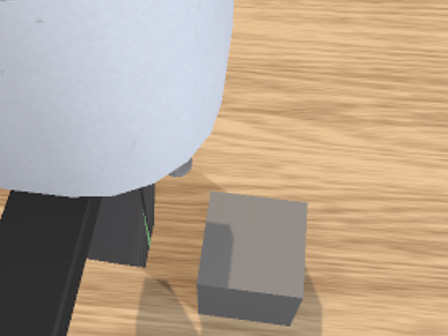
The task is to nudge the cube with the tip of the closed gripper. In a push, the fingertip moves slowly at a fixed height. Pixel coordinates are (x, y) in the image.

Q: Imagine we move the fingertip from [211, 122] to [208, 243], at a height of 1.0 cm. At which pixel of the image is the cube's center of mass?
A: [251, 260]

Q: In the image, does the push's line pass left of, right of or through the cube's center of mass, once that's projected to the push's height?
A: Left of it

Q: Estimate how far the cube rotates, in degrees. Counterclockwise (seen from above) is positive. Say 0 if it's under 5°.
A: 44
